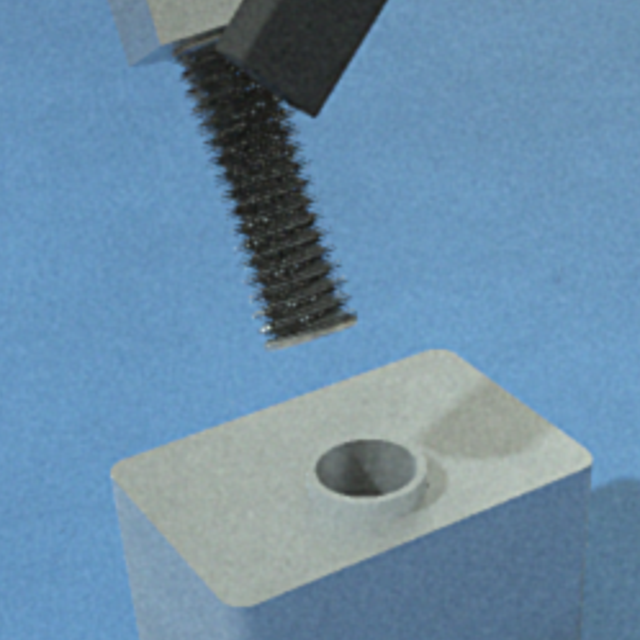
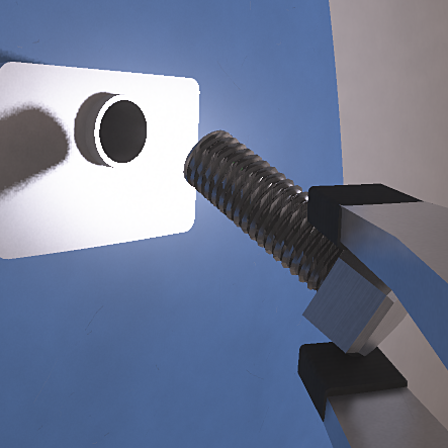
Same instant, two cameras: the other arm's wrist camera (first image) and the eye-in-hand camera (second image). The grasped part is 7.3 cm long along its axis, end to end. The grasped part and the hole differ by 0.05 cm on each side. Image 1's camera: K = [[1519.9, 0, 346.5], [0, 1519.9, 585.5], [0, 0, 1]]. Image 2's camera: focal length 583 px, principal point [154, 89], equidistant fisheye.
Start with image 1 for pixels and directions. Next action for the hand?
Tilt the grasped part's rear end 13° right and 25° towards the camera, pivoting on its tip. Shift the grasped part 9.3 mm right and 1.7 mm towards the camera. Then guide it straight in.

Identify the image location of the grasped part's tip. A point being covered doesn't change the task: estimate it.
[311, 336]

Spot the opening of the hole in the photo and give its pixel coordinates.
[366, 467]

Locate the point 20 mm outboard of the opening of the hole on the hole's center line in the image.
[362, 382]

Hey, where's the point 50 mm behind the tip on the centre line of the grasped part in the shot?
[232, 74]

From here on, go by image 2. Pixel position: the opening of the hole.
[124, 131]

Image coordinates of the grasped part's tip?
[206, 156]

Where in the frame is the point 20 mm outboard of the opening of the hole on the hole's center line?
[167, 135]

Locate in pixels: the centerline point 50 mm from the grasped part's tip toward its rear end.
[331, 258]

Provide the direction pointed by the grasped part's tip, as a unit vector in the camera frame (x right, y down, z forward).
[-0.60, -0.47, 0.65]

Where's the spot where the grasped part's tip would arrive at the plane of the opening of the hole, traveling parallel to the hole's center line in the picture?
[139, 149]

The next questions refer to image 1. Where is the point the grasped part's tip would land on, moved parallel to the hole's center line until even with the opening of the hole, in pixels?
[320, 465]
